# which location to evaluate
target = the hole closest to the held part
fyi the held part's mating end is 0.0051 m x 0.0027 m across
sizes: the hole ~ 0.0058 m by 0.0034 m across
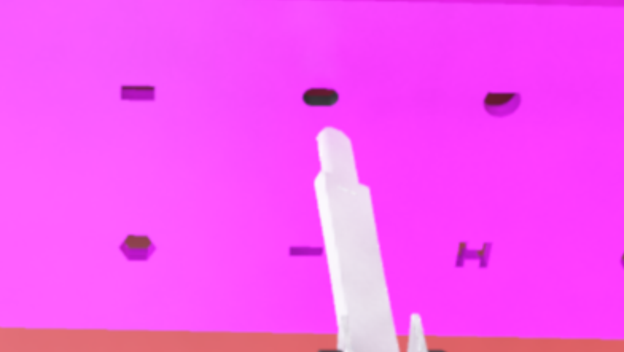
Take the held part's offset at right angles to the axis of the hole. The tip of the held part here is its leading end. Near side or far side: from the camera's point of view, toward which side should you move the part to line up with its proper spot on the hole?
Near side
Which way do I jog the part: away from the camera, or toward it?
toward
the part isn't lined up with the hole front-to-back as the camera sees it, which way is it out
back, away from the camera
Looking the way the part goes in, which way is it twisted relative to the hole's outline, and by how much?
Clockwise, 23°
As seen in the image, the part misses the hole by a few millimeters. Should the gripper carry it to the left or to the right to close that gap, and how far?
To the left, 1 mm
